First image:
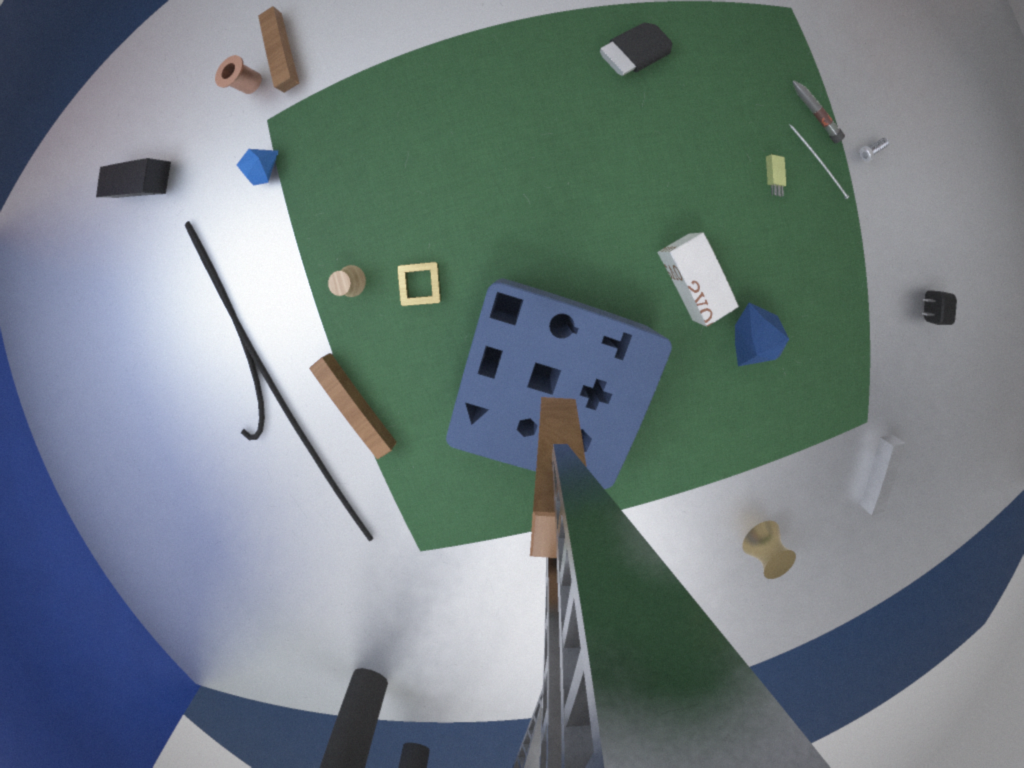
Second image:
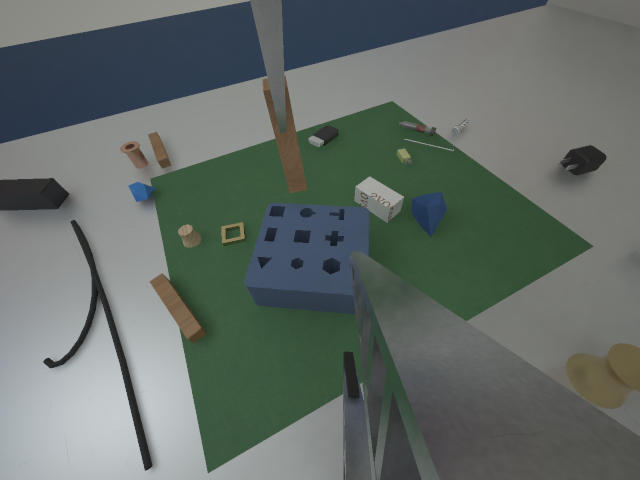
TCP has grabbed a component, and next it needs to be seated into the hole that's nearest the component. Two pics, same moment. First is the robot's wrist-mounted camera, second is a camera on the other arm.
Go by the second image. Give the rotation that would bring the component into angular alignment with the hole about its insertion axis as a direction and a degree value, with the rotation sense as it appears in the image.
clockwise 15 deg
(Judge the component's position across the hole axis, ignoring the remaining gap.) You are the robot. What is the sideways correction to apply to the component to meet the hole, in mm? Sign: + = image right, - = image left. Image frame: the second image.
-2.8 mm
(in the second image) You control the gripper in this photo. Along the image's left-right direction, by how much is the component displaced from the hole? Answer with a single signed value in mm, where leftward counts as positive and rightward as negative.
-2.8 mm
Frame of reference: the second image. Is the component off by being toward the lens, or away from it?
Away from the lens, 3.9 mm.
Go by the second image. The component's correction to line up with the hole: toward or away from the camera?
Toward
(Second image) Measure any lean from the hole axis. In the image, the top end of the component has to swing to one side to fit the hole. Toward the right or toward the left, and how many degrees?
Toward the right, 3°
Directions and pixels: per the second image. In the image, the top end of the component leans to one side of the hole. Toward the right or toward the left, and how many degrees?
Toward the left, 3°
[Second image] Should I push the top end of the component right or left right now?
Right
